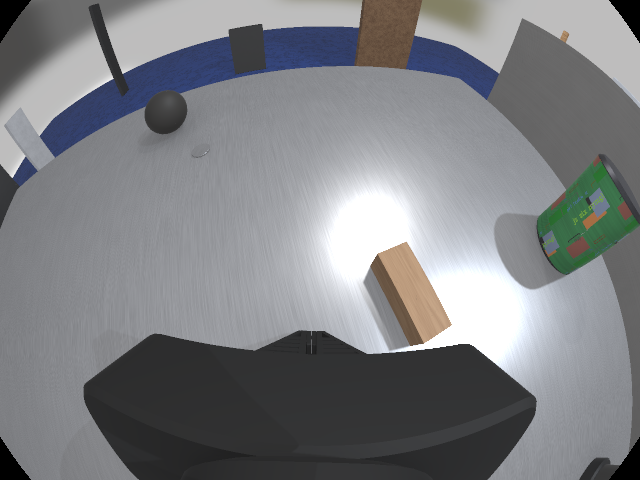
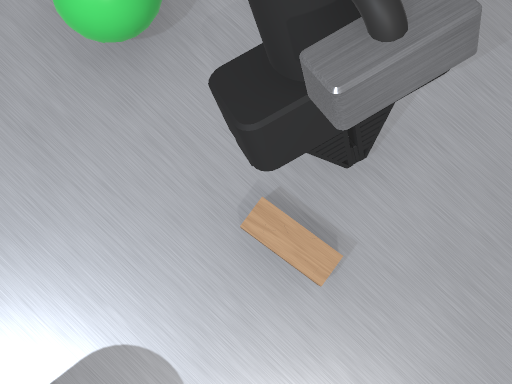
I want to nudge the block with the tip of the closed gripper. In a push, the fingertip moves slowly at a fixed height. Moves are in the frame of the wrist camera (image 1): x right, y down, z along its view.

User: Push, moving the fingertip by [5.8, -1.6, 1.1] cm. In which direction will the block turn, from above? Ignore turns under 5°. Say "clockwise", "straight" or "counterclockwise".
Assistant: counterclockwise
